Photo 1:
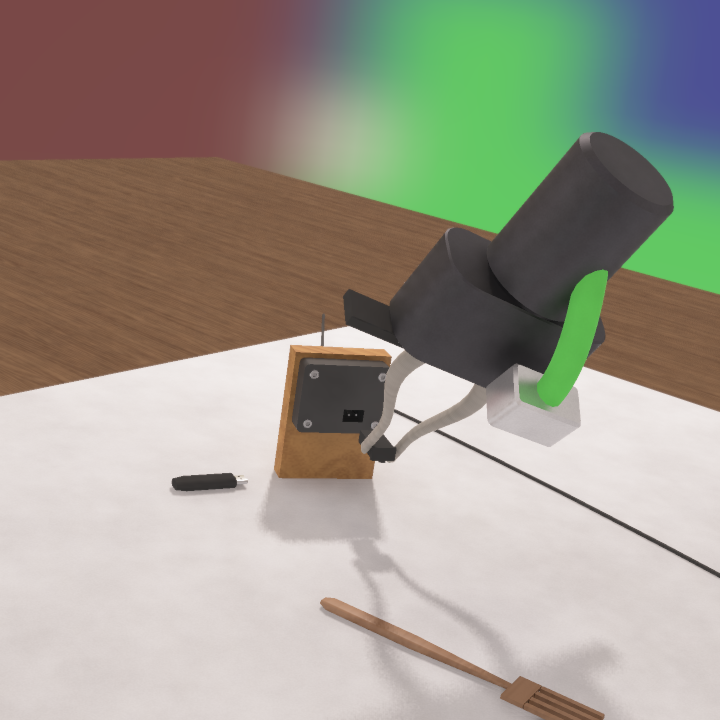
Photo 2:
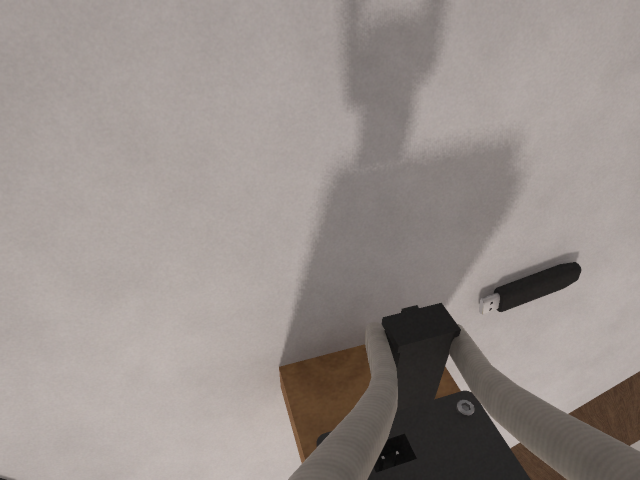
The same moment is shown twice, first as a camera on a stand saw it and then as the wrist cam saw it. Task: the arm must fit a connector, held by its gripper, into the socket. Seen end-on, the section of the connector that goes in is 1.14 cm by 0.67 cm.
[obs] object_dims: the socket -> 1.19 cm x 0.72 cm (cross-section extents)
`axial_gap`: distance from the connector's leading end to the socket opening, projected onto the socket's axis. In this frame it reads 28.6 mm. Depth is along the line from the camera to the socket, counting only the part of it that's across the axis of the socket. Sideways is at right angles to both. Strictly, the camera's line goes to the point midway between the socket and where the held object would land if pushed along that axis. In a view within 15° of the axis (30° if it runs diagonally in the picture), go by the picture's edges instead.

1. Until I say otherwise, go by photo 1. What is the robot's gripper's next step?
It's lined up and straight, so slide it straight in.
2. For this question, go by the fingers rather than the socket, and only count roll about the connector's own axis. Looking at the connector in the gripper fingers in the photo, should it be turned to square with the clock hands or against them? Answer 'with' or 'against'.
with
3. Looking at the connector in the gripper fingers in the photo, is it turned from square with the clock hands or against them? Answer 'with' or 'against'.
against
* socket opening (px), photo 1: (353, 416)
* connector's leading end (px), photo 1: (369, 435)
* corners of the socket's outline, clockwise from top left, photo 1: (344, 409), (364, 410), (362, 422), (342, 421)
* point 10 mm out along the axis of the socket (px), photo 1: (358, 422)
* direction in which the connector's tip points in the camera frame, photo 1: [-0.30, -0.32, 0.90]
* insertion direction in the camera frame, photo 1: [-0.30, -0.32, 0.90]
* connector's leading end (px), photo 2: (404, 394)
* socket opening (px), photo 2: (390, 452)
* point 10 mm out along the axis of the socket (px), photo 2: (395, 434)
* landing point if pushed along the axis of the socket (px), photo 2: (390, 452)
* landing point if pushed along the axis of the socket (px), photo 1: (353, 416)
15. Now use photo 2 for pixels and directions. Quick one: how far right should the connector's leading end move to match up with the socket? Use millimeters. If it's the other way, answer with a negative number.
0
